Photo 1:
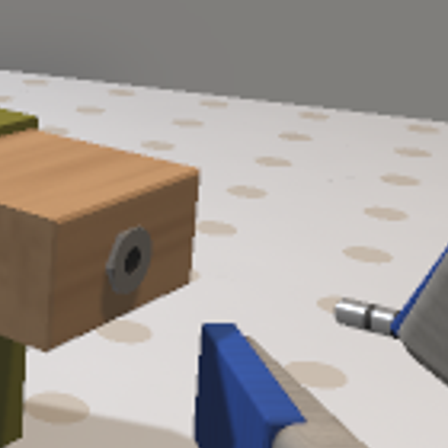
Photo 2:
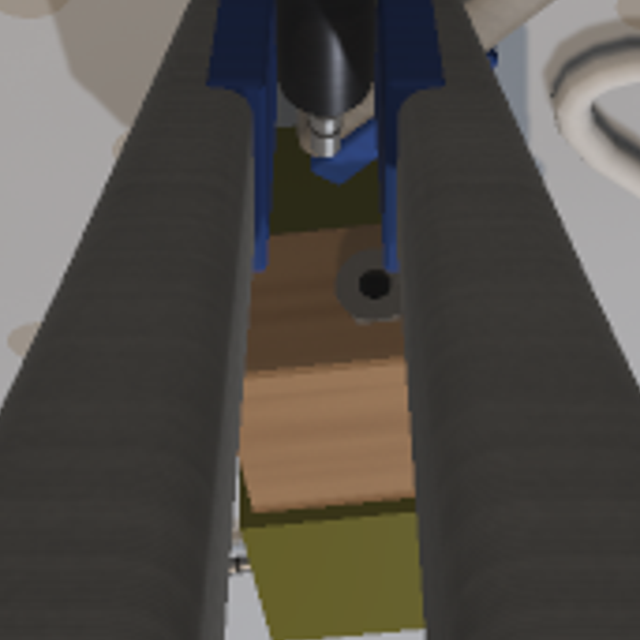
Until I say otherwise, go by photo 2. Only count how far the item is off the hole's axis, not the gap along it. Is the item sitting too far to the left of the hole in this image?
Yes
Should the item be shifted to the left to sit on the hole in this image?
No
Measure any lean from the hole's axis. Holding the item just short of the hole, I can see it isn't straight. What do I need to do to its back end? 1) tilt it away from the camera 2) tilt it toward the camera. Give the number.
1
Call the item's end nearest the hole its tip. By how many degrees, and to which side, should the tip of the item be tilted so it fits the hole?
5° to the right
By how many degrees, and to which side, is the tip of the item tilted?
5° to the left
